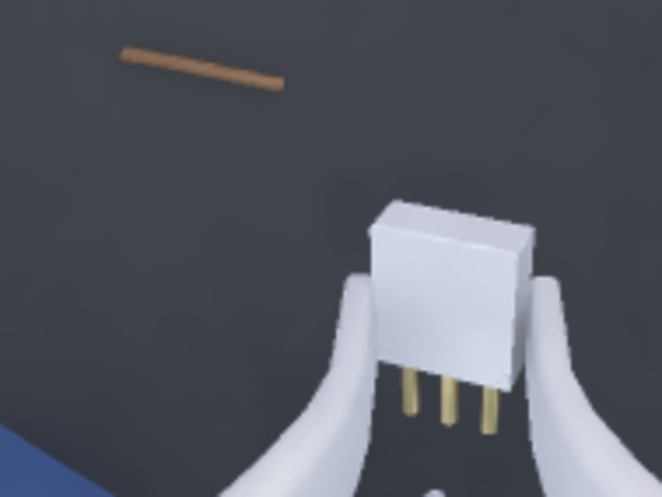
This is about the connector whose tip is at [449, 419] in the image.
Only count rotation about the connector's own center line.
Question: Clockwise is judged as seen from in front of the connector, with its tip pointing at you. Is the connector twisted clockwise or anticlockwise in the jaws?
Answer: anticlockwise
